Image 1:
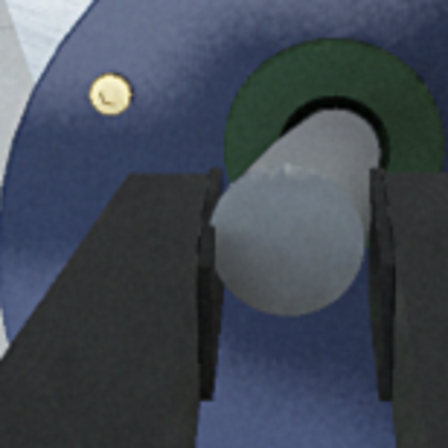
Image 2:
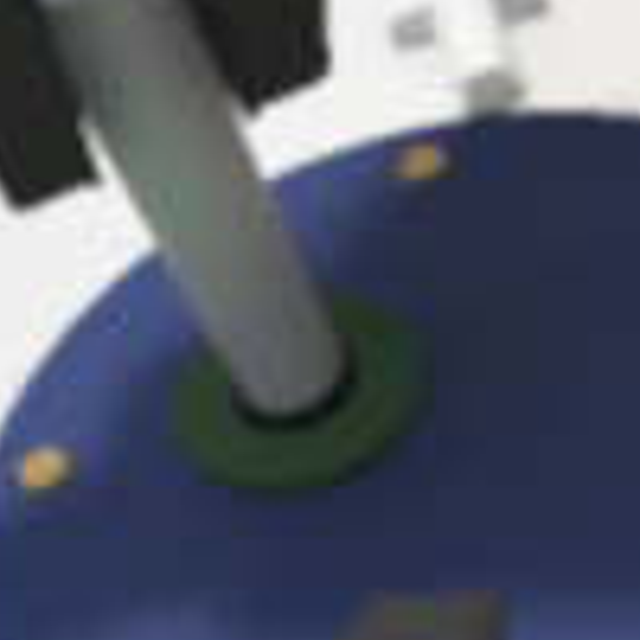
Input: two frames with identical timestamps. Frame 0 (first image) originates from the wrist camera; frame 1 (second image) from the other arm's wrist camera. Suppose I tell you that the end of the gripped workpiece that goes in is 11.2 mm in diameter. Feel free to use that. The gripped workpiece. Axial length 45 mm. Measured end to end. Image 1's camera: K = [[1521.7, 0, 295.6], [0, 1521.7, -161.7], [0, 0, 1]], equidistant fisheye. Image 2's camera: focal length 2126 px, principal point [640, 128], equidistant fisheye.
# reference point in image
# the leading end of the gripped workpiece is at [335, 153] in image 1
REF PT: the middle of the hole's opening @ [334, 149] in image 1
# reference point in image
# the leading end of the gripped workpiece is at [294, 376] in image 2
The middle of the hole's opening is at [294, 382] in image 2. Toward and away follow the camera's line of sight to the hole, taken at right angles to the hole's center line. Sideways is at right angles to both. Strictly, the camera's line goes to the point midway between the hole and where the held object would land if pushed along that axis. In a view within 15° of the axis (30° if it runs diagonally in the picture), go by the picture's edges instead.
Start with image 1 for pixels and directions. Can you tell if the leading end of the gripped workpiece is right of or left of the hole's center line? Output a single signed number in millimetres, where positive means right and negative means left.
0.1
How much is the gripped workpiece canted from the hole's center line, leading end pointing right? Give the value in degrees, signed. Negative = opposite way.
4
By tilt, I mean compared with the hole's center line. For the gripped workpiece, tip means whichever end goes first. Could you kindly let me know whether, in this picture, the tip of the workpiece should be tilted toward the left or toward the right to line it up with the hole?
The tip should be tilted toward the left.
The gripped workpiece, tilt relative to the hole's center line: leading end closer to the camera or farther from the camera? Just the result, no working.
farther
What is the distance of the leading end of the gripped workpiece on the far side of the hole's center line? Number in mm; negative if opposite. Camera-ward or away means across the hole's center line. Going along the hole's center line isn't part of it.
0.1
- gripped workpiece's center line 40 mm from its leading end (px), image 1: [293, 227]
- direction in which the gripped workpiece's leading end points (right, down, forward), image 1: [0.11, 0.06, 0.99]
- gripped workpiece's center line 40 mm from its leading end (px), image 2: [112, 16]
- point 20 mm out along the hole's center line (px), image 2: [232, 222]
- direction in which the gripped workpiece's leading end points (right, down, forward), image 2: [0.27, 0.78, 0.57]
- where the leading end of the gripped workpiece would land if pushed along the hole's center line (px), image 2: [296, 382]
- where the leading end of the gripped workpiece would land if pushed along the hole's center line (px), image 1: [335, 150]
